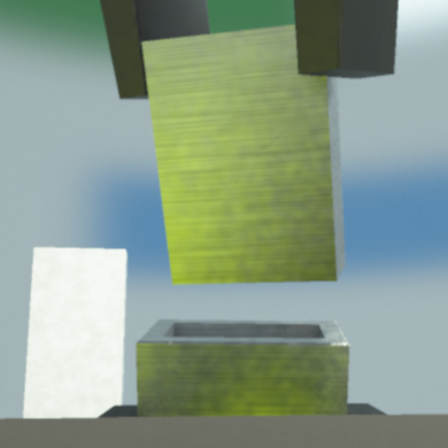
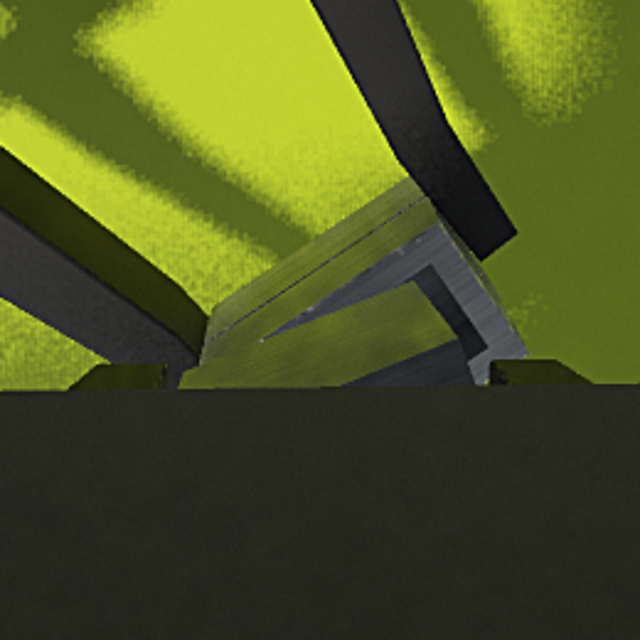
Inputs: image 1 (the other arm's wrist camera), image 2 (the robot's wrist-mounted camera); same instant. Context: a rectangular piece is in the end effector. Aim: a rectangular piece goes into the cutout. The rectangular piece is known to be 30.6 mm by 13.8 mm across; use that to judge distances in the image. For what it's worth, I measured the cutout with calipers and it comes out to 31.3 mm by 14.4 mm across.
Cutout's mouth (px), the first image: (245, 330)
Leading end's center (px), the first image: (261, 274)
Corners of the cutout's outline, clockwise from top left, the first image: (174, 322), (318, 324), (325, 338), (162, 336)
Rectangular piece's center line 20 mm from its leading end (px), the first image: (252, 166)
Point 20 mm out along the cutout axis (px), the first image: (246, 231)
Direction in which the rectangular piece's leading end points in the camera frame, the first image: [0.07, 0.96, 0.27]
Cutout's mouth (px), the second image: (364, 369)
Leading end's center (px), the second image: (319, 376)
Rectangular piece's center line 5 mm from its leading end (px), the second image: (320, 385)
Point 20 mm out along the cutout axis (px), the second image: (372, 426)
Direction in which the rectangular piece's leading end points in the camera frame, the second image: [-0.10, 0.00, 1.00]
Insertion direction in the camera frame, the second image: [-0.09, -0.15, 0.99]
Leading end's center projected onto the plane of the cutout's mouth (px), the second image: (317, 345)
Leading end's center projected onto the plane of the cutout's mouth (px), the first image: (260, 337)
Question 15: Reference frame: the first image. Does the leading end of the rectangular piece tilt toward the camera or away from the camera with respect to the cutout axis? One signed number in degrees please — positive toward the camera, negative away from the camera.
-6
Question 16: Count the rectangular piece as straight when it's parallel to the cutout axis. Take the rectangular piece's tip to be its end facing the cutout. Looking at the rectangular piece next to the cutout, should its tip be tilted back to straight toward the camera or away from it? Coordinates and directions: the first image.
Its tip should be tilted back toward the camera.
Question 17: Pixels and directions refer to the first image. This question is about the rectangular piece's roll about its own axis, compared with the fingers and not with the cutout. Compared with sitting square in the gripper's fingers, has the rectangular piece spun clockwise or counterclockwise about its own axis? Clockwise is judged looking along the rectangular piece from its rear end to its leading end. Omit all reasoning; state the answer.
Counterclockwise
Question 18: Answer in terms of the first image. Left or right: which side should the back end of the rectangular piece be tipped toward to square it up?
Right
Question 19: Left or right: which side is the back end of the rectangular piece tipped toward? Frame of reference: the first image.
Left
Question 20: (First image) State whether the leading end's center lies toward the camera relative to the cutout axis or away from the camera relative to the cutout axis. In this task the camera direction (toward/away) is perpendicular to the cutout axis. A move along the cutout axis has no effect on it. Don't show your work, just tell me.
Toward
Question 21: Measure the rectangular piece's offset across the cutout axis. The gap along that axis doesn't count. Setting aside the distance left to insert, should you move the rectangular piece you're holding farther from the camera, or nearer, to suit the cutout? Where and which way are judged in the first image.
Farther
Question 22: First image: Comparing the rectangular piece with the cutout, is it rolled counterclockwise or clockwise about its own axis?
Clockwise
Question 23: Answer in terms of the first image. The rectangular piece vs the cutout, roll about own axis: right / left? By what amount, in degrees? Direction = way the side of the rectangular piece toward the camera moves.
13 degrees left
